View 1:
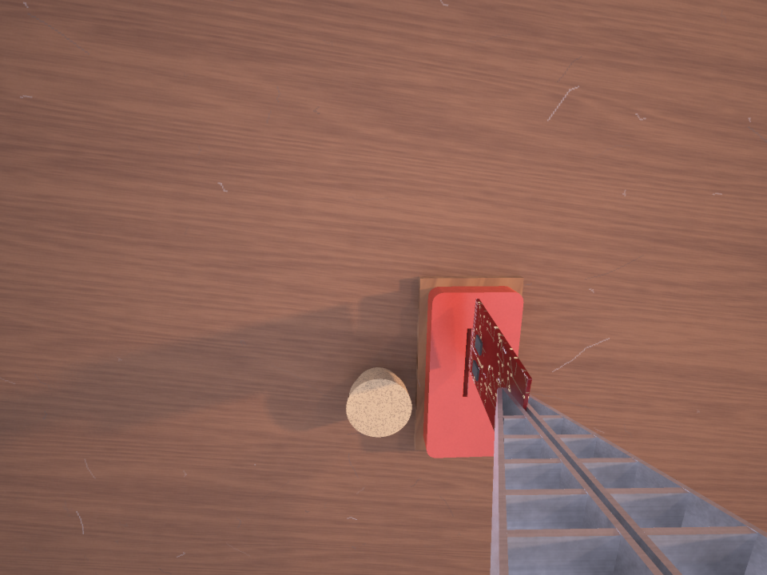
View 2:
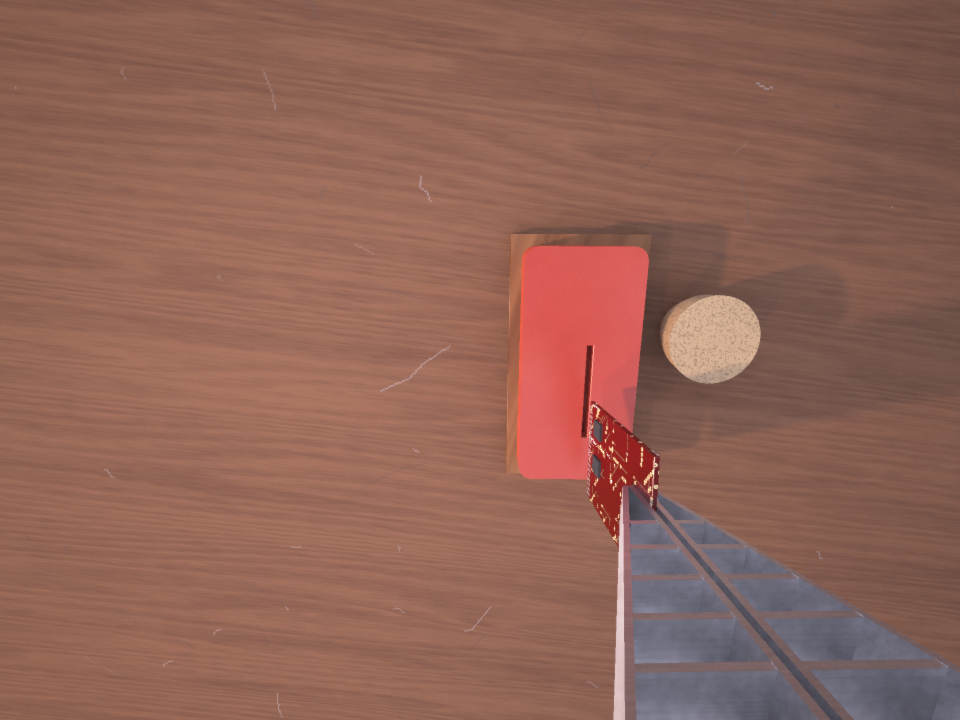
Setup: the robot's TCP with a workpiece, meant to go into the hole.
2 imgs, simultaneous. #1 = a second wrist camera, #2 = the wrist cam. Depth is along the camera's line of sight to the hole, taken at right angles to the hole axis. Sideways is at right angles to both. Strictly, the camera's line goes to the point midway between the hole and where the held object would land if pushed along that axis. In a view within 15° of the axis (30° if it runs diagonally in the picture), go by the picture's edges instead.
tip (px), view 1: (473, 334)
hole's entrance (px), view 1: (467, 363)
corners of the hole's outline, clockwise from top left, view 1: (467, 328), (471, 328), (467, 397), (462, 397)
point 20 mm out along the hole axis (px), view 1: (478, 382)
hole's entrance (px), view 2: (587, 393)
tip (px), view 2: (590, 448)
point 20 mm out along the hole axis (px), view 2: (599, 410)
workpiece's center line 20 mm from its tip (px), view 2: (604, 466)
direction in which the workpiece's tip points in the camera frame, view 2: [-0.02, -0.14, 0.99]
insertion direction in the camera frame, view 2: [0.01, -0.26, 0.97]
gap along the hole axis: 9.2 mm
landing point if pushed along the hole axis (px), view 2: (585, 438)
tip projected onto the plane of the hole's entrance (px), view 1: (468, 328)
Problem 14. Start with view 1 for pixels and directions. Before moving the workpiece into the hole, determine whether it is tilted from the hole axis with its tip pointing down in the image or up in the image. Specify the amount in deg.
7 deg up
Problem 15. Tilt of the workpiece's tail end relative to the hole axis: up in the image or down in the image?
down
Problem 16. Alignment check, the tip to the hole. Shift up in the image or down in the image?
down
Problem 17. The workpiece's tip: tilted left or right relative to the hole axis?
right
